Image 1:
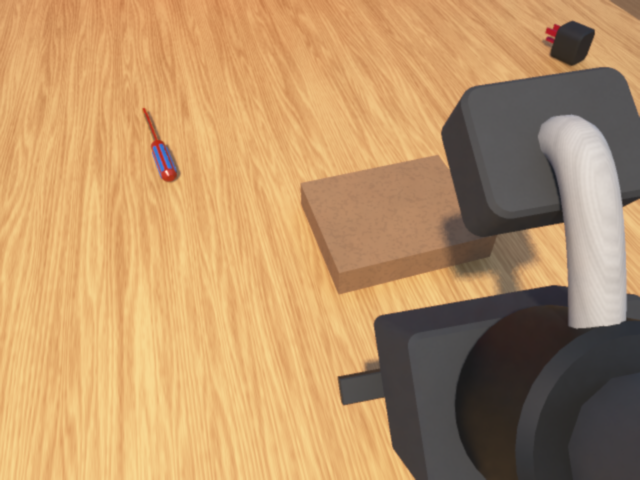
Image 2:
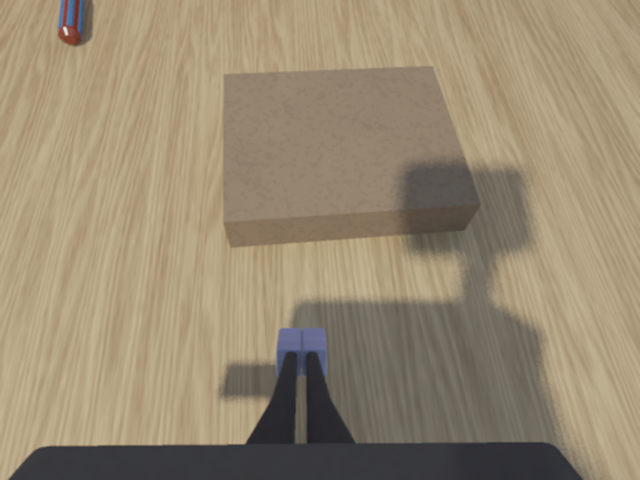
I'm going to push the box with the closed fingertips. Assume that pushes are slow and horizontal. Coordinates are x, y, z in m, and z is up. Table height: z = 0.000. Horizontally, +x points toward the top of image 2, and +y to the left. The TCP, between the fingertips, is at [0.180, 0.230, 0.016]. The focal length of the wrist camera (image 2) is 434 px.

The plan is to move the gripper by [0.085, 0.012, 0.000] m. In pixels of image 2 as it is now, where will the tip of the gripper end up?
[281, 167]

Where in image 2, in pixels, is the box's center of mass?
[339, 149]

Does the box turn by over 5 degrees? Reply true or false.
true

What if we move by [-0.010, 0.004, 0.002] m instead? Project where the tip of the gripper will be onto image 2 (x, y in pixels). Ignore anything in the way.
[290, 366]
